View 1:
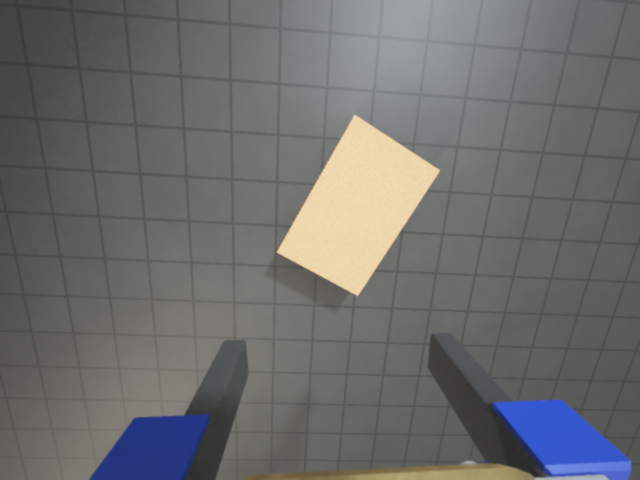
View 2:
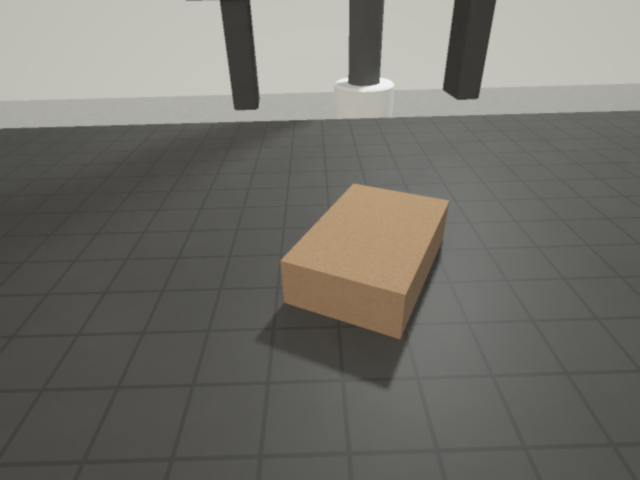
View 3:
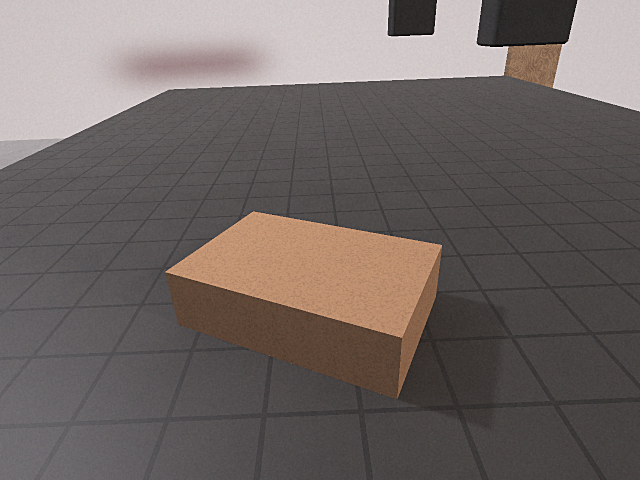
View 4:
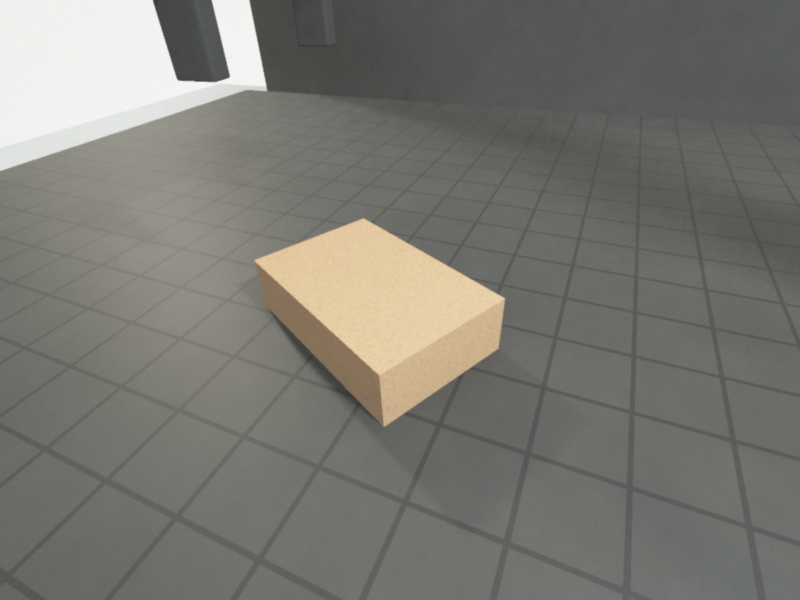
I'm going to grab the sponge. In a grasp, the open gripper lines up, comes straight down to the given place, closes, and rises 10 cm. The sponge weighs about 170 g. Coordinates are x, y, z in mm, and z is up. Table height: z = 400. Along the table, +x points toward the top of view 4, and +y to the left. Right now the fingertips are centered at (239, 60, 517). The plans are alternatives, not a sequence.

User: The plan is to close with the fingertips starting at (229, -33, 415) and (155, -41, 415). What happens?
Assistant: It slips out as the fingers close.

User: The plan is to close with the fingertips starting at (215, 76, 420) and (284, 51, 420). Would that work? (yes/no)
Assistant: no

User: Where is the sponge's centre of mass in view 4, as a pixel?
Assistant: (371, 302)

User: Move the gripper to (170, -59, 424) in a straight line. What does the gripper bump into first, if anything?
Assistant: Nothing

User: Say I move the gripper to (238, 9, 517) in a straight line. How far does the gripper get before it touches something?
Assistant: All the way

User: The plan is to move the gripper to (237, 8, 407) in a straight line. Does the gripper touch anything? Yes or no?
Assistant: Yes

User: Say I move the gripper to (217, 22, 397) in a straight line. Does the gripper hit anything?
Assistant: Yes.

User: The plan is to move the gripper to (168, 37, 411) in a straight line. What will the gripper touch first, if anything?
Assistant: The sponge
